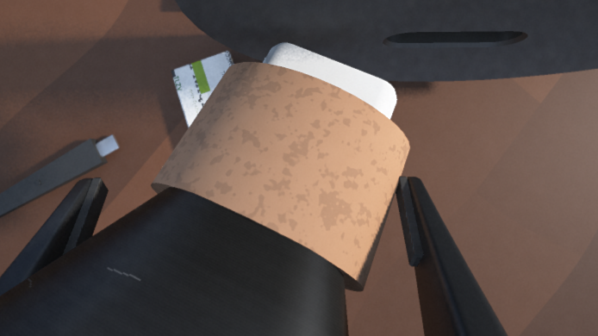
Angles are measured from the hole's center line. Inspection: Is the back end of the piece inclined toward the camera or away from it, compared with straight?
The back end is inclined 27° toward the camera.
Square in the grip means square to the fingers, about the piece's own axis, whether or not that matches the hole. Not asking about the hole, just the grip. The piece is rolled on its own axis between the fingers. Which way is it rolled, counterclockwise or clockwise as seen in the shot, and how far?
Clockwise, 3°
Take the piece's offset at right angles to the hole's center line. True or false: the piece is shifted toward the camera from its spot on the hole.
True
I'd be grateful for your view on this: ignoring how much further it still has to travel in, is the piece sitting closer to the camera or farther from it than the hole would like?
closer
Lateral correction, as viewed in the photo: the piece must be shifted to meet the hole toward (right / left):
Right
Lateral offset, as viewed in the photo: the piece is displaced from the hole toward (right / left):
Left
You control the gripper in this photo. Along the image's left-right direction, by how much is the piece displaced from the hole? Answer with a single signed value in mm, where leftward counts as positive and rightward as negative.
+28 mm
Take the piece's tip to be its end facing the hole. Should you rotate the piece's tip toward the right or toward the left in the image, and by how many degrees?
Toward the left, 19°
